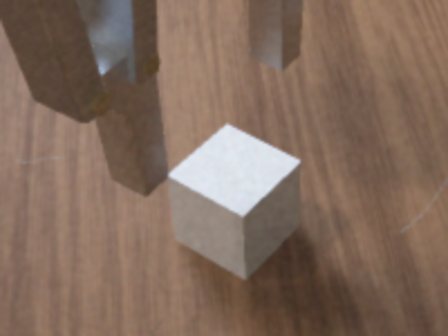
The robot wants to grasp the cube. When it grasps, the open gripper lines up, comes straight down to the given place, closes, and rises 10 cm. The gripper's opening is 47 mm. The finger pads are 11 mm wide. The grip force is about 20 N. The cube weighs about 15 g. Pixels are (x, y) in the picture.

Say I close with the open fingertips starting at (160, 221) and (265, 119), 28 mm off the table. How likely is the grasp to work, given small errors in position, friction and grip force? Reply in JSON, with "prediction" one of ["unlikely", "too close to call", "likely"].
{"prediction": "unlikely"}
